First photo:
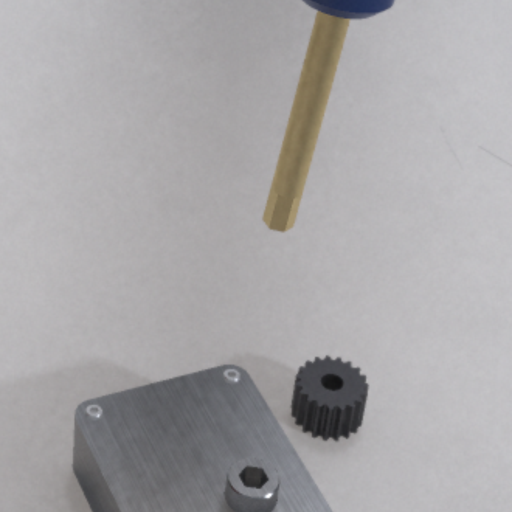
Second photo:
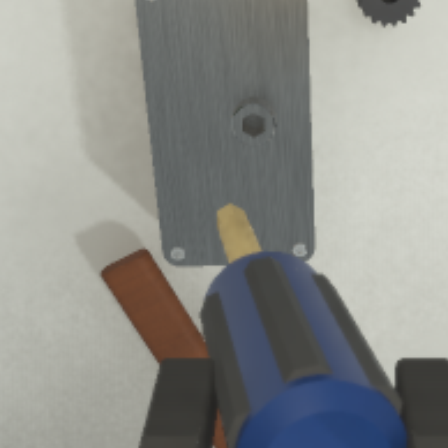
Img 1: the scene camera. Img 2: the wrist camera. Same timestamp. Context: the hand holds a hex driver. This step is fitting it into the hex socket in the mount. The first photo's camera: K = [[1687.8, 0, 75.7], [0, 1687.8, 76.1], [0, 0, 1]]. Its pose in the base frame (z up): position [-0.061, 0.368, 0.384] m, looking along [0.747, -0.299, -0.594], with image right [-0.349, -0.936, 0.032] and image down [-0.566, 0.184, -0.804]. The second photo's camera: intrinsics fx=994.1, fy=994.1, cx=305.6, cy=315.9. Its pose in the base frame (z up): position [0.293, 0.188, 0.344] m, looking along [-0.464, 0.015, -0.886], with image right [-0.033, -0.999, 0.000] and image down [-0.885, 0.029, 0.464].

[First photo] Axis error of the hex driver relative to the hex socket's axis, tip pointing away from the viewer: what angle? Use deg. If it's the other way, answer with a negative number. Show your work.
If it were straight, the hex driver would be seen about 49° from end-on
It's seen about 59° from end-on
Its rear end leans 59 - 49 = 10° away from the viewer, so its tip points toward the viewer
Final answer: -10

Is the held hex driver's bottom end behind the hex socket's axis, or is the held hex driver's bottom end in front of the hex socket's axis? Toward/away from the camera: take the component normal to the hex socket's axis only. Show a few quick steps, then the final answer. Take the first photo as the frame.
The first photo: tip at (277, 224), hex socket at (253, 477)
The second photo: tip at (230, 217), hex socket at (253, 125)
Let g be the gap along the axis, d the offset away from the first photo's camera, and s the offset to the right in the first photo
s ≈ -2.8 mm
In the first photo it looks 58.9 mm out along the axis: 0.65 g + 0.76 d = 58.9
In the second photo it looks 22.8 mm out along the axis: 0.29 g - 0.9 d + 0.31 s = 22.8
Solving: g = 88.2 mm, d = 2.1 mm
Final answer: Behind

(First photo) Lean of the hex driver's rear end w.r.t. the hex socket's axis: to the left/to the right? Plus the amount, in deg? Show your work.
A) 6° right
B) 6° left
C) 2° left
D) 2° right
Tip at (277, 224)
50 mm back along its center line: (327, 39)
If it were straight, that would be at (300, 54)
The difference has a component of 24.3 px to the right
At about 4.54 px/mm, that's 24.3 / 4.54 = 5.4 mm
Its rear end leans asin(5.4 / 50) = 6° that way, so its tip points to the left
Final answer: A

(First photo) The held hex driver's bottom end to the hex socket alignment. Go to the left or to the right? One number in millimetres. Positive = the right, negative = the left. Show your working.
Tip at (277, 224), hex socket at (253, 477)
Gap along the axis ≈ 87.7 mm
Pushed straight in, it lands at (243, 469)
Its miss has a component of 10.7 px to the left
Scale that way ≈ 3.76 px/mm
Offset = 10.7 / 3.76 = 2.8 mm
Final answer: +2.8
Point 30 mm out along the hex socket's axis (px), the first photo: (264, 400)
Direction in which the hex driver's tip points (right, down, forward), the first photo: [-0.17, 0.87, 0.46]
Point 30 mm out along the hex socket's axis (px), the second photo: (248, 154)
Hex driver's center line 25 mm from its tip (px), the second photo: (242, 249)
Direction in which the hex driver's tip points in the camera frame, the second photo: [-0.18, -0.37, 0.91]
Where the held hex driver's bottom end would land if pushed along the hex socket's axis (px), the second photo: (248, 115)

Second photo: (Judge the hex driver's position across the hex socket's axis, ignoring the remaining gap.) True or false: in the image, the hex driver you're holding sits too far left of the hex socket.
True
